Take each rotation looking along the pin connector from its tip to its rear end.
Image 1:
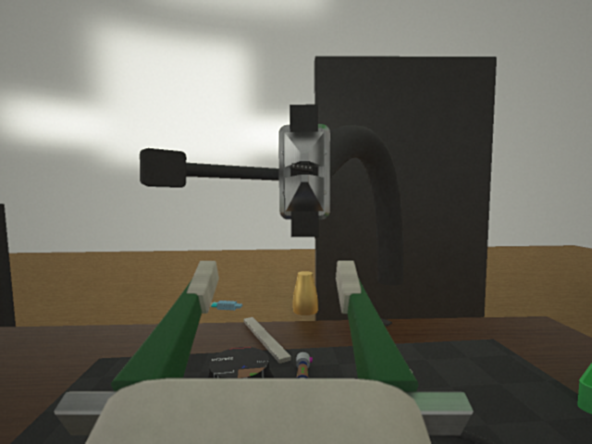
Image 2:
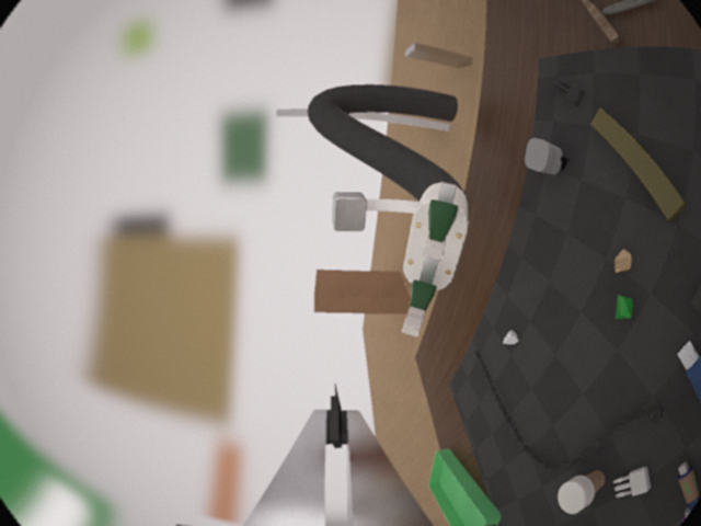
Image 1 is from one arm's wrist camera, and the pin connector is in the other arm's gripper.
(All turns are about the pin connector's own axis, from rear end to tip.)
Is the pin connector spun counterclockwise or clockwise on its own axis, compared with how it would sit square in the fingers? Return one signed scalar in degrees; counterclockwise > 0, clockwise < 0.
-8
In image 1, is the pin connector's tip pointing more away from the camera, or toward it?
Toward
